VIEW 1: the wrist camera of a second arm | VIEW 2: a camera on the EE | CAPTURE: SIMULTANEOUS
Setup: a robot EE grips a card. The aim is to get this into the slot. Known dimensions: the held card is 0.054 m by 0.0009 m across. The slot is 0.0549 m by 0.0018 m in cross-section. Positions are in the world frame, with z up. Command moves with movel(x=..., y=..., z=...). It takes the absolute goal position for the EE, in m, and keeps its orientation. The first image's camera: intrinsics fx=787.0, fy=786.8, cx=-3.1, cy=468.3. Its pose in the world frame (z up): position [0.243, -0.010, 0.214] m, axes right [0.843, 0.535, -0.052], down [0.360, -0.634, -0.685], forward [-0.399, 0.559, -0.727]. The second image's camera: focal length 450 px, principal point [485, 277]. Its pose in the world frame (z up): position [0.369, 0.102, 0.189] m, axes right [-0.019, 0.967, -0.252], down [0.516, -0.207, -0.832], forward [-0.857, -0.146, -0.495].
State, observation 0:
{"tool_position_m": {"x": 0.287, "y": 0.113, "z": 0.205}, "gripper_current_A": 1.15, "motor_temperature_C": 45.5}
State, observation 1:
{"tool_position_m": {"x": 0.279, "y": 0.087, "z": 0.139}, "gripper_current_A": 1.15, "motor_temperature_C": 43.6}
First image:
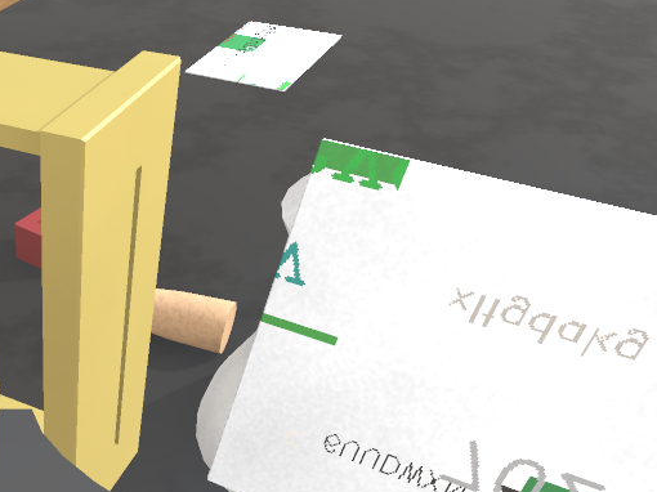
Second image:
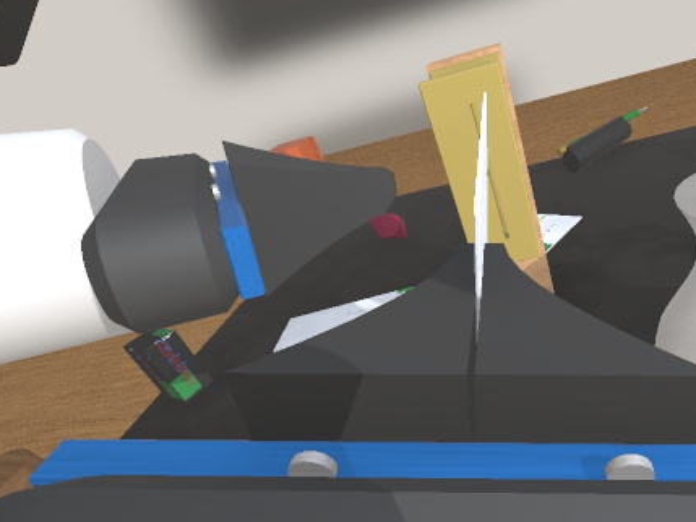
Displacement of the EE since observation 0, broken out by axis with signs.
{"x": -0.008, "y": -0.026, "z": -0.066}
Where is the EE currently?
{"x": 0.279, "y": 0.087, "z": 0.139}
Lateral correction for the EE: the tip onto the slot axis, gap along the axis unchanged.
movel(x=0.279, y=0.087, z=0.132)
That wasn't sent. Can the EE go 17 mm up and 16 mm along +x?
movel(x=0.295, y=0.087, z=0.156)
